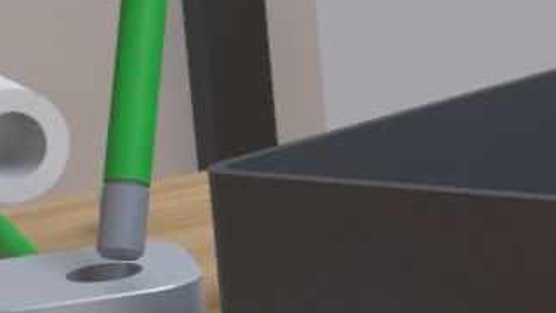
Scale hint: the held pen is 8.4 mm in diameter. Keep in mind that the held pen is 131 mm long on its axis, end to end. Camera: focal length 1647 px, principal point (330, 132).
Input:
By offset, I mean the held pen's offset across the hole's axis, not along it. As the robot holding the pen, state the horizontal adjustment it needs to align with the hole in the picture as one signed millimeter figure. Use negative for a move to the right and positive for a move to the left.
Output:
+3 mm
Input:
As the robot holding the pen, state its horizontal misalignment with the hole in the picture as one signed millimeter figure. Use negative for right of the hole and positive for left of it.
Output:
-3 mm
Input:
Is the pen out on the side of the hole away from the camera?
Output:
No
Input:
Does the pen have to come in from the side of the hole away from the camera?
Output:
No
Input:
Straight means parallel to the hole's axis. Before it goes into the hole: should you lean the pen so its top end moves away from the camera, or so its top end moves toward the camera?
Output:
toward
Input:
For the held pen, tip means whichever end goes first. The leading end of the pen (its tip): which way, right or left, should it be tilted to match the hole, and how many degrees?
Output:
Right, 11°
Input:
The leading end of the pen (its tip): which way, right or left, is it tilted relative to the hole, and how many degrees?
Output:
Left, 11°
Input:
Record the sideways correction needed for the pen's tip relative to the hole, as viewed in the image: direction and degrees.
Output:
Right, 11°
